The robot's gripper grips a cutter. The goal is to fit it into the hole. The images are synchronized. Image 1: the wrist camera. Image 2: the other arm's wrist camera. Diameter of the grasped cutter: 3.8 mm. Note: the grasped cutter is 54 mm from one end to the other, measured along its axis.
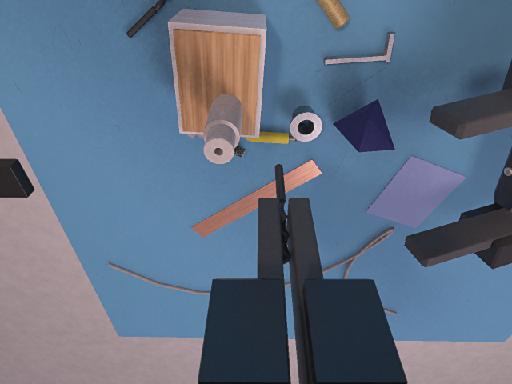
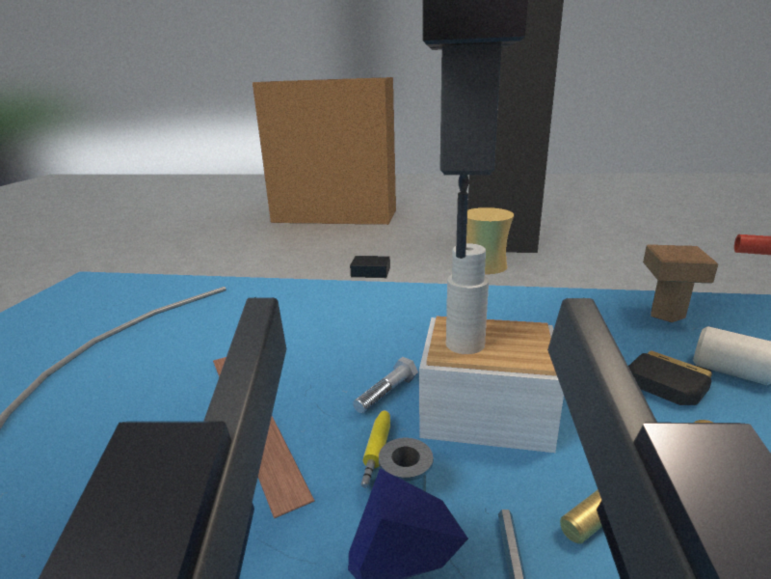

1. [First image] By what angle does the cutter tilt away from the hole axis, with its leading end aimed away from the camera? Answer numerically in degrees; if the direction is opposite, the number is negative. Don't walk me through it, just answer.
0
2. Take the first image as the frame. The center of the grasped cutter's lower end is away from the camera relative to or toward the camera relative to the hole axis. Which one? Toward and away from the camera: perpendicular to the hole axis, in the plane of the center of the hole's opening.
Away
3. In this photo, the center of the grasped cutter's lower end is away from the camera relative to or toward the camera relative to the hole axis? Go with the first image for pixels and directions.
Away
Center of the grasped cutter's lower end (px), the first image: (278,167)
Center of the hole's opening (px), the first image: (218,151)
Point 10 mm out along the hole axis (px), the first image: (216,163)
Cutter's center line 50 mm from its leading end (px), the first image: (285,251)
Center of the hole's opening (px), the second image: (469,248)
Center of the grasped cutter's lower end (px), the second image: (460,257)
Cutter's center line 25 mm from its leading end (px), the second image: (463,190)
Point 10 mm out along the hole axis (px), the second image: (470,226)
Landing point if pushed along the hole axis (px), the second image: (460,272)
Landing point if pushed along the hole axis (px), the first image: (278,159)
